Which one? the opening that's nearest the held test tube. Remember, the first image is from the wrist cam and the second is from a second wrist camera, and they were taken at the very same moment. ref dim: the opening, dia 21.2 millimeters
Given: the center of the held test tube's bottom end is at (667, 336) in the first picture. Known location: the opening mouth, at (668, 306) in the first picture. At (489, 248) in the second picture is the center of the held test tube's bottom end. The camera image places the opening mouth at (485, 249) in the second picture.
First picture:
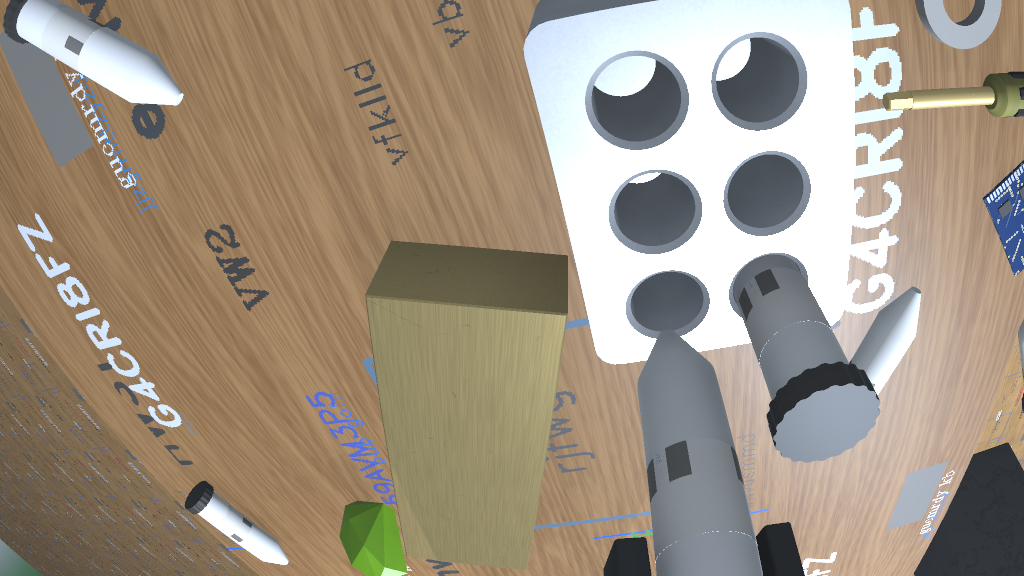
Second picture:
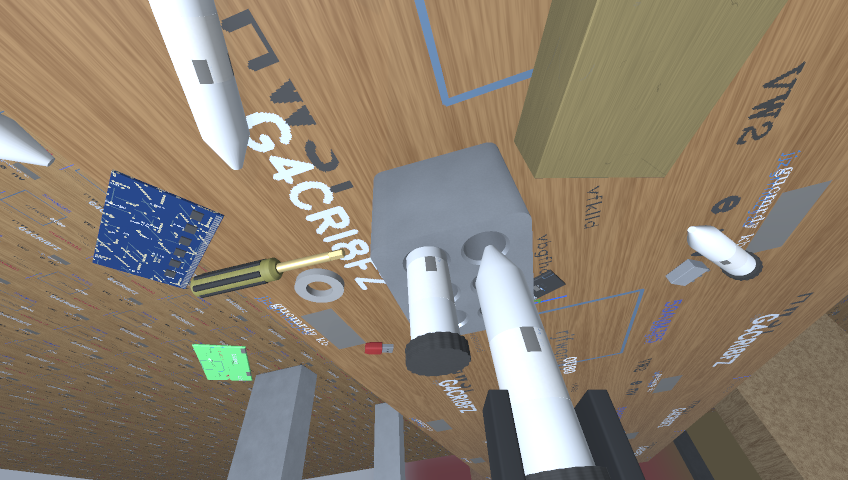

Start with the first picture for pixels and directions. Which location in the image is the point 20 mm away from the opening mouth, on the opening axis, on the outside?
(678, 353)
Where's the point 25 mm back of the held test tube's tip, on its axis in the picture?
(680, 400)
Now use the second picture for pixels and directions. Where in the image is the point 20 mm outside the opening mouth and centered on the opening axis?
(495, 281)
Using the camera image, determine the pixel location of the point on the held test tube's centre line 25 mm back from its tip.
(503, 293)
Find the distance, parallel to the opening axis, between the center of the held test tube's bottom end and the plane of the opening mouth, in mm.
6 mm
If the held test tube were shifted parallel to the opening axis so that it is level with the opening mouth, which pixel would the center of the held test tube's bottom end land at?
(487, 240)
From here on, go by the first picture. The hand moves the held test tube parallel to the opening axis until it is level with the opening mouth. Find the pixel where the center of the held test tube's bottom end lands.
(664, 323)
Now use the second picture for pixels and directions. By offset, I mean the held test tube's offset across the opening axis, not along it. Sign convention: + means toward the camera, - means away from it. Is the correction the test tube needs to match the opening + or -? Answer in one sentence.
The correction is -.
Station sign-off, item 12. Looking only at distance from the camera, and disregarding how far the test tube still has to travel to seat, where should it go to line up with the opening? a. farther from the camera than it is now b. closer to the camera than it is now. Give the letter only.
a
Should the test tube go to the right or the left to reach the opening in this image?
The left
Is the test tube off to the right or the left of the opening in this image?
The right
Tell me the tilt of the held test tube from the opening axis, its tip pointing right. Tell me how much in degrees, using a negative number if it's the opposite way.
0
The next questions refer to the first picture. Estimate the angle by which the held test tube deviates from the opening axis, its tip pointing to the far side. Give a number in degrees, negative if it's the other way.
0
